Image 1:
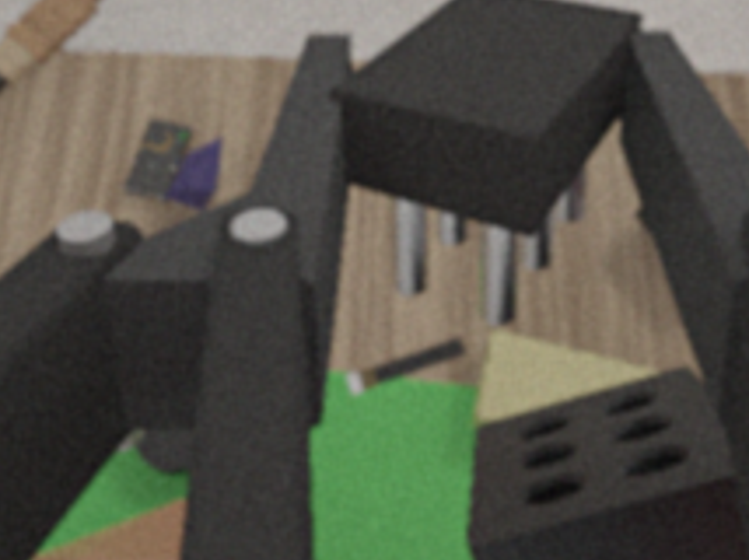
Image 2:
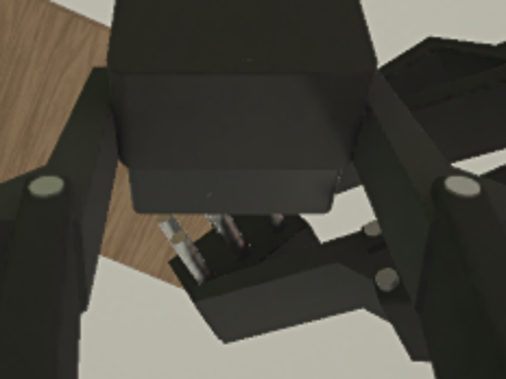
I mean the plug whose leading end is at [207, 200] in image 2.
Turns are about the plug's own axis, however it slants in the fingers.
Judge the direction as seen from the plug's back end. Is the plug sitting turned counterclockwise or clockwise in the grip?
clockwise

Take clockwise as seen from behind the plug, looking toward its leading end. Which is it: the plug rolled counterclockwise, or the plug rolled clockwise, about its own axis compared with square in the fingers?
clockwise

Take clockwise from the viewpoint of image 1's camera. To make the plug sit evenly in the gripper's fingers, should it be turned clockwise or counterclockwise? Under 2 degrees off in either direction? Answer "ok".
counterclockwise

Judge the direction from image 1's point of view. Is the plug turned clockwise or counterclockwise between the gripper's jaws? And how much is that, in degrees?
clockwise, 28 degrees
